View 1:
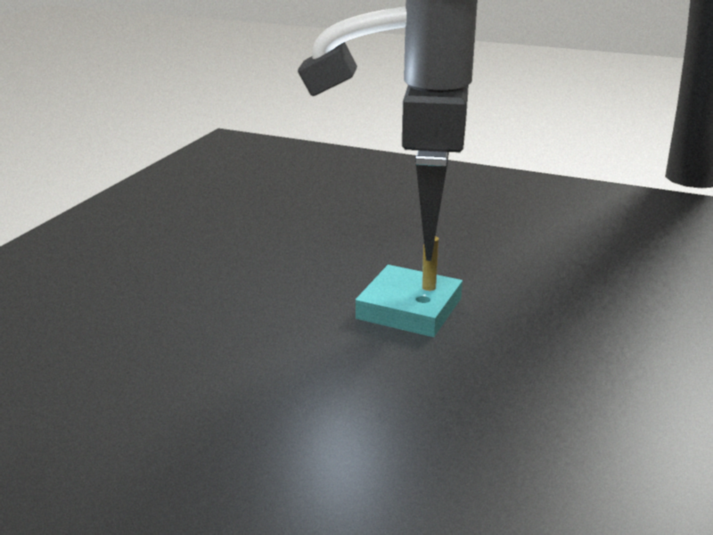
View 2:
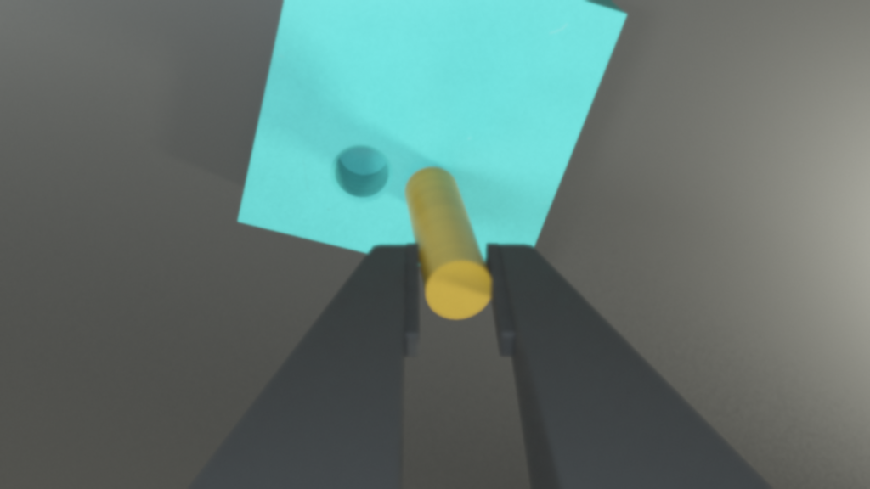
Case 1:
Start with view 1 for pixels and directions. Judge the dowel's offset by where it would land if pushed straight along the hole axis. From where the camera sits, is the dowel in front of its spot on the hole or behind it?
behind
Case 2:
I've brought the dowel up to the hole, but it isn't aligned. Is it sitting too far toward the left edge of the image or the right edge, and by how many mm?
The right edge, 4 mm
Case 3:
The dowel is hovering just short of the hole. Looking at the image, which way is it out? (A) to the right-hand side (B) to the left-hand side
A
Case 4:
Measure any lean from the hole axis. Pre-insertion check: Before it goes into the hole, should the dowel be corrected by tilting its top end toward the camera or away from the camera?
Its top end should be tilted 4° toward the camera.
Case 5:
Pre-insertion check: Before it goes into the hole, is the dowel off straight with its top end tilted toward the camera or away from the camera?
Its top end is tilted 4° away from the camera.
